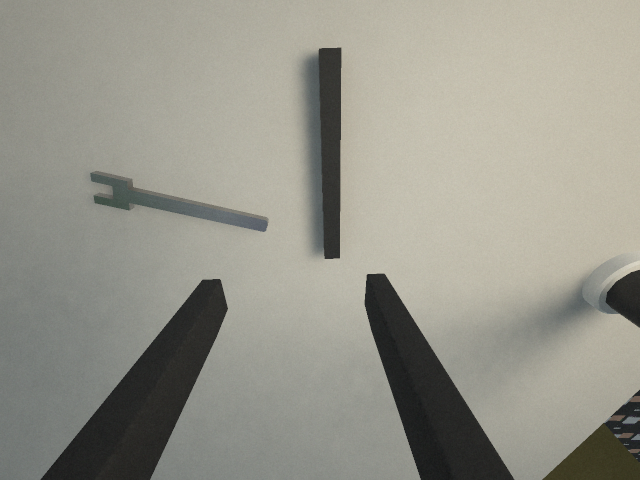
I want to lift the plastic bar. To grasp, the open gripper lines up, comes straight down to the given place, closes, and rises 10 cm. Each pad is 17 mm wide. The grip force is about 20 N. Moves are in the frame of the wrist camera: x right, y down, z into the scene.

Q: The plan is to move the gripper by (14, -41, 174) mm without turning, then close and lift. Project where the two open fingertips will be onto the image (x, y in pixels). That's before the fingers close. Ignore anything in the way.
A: (294, 224) and (350, 222)

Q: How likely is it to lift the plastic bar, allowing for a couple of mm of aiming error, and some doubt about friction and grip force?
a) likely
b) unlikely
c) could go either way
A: a

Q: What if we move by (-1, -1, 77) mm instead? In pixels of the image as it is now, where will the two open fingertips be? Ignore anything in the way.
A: (261, 270) and (346, 268)

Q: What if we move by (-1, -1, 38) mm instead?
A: (246, 279) and (352, 276)

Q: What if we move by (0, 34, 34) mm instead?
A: (246, 342) and (355, 338)

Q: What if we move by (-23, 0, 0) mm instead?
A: (172, 295) and (314, 290)
